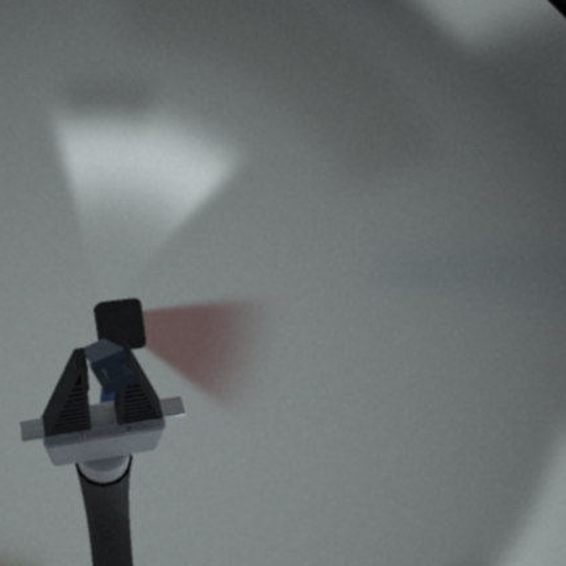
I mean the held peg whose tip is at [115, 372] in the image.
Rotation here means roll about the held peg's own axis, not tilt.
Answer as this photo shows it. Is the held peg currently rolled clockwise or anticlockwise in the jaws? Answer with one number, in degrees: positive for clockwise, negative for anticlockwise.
-16
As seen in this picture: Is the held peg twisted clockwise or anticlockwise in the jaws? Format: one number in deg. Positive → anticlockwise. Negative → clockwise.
16
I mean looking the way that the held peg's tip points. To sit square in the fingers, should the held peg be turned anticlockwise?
Yes
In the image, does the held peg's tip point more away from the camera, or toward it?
Toward
